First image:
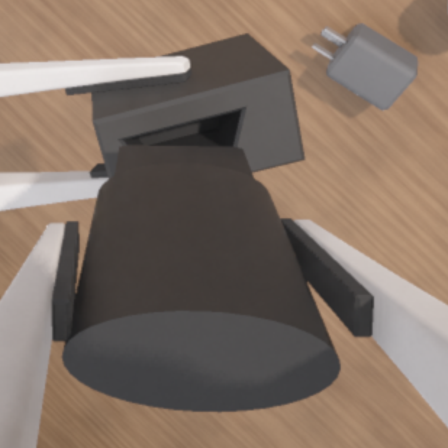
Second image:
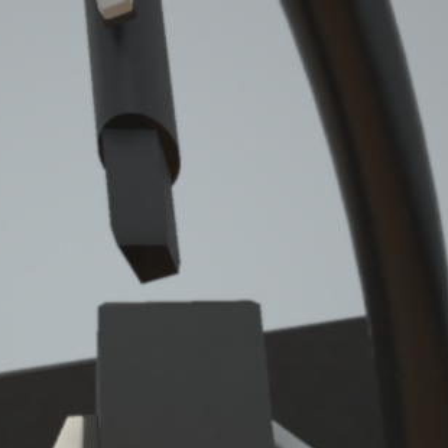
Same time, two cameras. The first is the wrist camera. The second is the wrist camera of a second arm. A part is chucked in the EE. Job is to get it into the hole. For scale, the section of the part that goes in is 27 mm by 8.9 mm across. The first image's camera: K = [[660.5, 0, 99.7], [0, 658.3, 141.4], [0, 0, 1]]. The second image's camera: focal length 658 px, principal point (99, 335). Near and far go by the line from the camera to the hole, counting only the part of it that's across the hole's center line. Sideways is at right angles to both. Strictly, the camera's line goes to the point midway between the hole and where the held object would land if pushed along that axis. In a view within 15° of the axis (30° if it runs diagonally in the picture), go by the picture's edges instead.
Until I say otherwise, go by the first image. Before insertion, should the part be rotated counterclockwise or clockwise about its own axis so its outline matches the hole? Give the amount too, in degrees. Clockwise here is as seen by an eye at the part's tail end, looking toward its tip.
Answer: 14 deg counterclockwise
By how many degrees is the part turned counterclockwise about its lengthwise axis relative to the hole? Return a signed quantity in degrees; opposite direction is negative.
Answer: -14
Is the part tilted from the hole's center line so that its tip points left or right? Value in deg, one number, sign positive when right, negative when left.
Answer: 4
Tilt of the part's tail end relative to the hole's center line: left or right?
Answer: left
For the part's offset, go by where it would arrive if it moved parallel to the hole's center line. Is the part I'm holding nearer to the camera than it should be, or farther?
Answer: It's nearer than it should be.
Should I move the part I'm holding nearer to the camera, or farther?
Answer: I should move it farther.
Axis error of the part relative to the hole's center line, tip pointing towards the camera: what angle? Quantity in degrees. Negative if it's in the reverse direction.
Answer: -4
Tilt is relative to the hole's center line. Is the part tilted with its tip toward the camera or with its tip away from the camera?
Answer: It's tilted 4° with its tip away from the camera.
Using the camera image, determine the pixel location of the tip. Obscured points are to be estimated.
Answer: (179, 162)
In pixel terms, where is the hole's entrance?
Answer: (187, 145)
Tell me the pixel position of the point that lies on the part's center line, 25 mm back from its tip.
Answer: (183, 207)
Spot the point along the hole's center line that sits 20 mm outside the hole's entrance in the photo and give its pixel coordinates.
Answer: (199, 178)
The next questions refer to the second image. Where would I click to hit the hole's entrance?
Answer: (164, 340)
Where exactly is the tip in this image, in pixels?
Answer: (151, 263)
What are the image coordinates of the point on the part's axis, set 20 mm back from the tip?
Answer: (140, 162)
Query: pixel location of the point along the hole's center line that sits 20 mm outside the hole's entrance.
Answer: (159, 238)
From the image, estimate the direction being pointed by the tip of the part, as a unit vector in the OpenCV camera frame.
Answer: [0.08, 0.97, -0.22]
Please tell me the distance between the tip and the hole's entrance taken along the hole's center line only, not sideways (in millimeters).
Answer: 13
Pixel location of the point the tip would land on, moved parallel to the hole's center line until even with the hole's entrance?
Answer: (155, 334)
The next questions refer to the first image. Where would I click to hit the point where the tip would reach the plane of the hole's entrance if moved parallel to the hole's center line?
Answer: (172, 141)
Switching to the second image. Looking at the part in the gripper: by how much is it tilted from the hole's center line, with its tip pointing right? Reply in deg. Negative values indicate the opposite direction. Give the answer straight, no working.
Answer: 3
